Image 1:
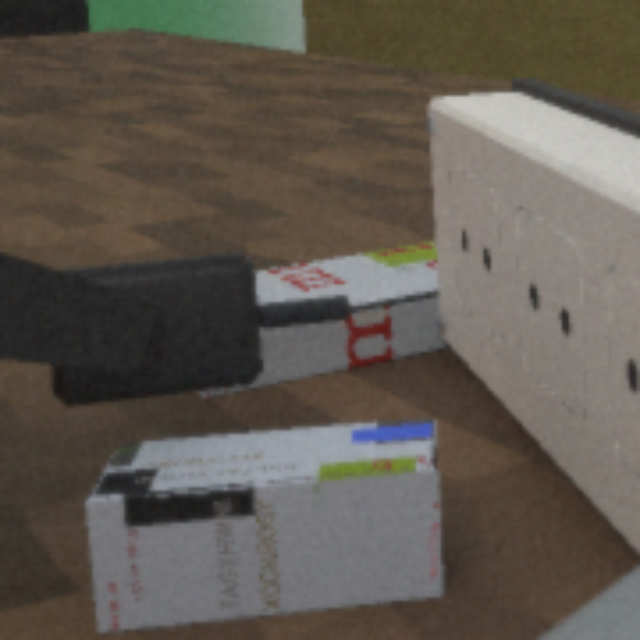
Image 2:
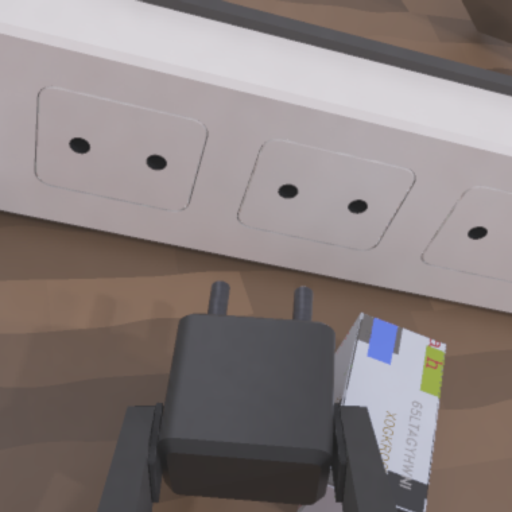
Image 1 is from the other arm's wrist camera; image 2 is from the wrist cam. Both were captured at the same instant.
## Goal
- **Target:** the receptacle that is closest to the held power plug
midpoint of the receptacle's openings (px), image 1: (549, 309)
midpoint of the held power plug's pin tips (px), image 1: (343, 307)
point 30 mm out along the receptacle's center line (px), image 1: (382, 331)
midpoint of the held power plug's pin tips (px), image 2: (262, 288)
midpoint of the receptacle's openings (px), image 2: (323, 199)
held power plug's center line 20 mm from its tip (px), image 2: (255, 360)
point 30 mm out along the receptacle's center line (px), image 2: (325, 289)
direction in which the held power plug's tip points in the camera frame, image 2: [0.09, -0.80, 0.59]
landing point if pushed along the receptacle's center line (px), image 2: (266, 183)
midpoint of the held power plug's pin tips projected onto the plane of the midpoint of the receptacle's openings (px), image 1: (524, 284)
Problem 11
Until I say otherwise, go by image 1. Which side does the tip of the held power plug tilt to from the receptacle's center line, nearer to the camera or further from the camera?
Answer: nearer
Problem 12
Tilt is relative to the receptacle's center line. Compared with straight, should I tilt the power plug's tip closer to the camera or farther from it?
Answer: Farther from the camera.
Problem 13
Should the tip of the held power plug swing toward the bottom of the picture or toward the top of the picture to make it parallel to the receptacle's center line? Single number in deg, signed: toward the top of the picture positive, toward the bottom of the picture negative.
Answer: +1
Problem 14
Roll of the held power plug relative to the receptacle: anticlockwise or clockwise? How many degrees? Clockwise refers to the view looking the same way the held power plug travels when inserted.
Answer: 14° anticlockwise
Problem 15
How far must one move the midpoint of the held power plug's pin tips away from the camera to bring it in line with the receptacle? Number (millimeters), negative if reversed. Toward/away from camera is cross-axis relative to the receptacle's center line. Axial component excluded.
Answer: -14.7
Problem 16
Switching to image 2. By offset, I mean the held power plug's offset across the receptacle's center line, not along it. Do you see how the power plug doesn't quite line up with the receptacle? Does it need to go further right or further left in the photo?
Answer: It needs to go further right.
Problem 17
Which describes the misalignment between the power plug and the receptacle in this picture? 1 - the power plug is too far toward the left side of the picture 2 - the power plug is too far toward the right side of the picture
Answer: 1
